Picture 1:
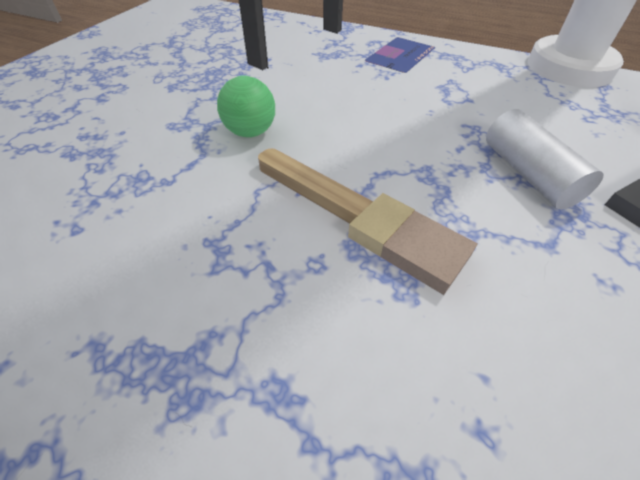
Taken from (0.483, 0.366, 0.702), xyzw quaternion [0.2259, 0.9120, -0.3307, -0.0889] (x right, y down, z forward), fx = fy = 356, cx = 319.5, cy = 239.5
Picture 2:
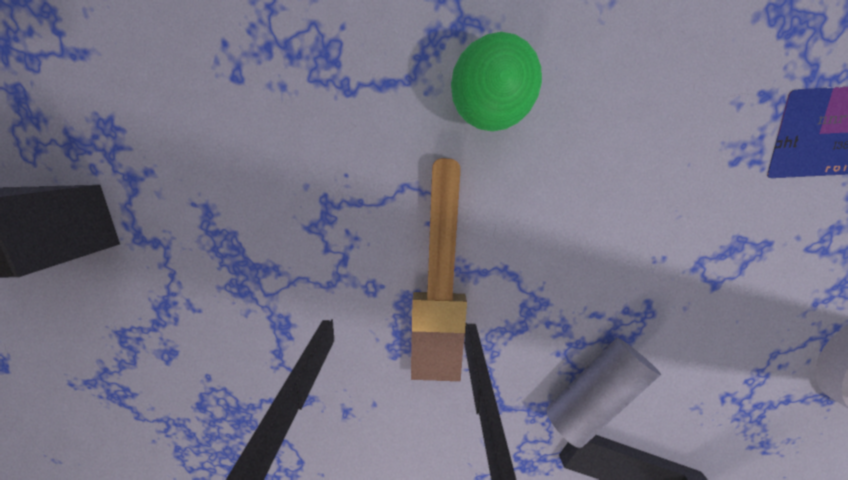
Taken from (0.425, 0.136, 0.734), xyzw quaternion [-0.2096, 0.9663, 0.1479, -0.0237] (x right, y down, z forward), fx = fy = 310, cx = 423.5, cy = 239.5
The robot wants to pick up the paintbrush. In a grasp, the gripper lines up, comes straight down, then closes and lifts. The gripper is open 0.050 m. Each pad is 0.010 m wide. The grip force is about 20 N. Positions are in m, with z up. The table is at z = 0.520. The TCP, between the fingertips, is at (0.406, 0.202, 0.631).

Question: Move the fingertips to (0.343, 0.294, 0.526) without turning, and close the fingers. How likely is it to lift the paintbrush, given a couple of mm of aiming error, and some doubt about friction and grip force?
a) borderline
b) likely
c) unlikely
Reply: b

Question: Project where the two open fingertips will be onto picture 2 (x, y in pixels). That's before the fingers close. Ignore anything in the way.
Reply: (407, 373) and (469, 374)

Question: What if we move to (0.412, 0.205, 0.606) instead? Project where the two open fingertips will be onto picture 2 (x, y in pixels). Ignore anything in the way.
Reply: (336, 299) and (444, 301)

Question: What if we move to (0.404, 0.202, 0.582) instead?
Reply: (364, 278) and (458, 280)

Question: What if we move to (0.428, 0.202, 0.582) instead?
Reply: (322, 261) and (417, 263)

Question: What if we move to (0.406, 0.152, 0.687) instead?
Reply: (335, 284) and (638, 290)

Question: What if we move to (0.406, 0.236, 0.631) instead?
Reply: (307, 393) and (428, 396)

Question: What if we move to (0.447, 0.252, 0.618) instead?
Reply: (222, 366) and (332, 369)

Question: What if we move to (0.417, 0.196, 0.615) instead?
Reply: (326, 286) and (444, 288)

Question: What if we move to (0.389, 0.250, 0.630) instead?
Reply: (335, 429) and (451, 432)
